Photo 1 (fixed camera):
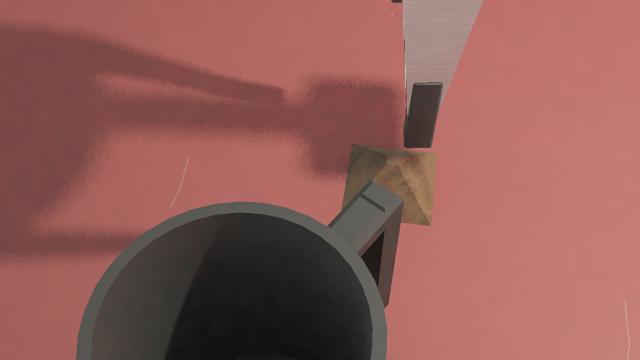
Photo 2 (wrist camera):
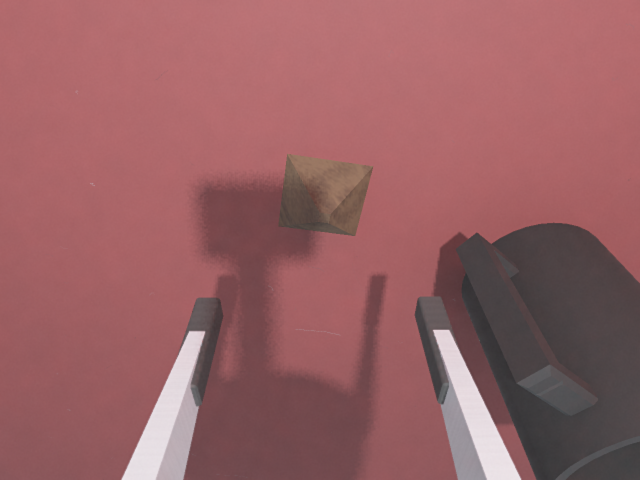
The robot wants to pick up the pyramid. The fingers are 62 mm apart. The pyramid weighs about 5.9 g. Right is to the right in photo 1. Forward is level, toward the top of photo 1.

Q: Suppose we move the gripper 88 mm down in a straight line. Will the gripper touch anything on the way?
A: Yes
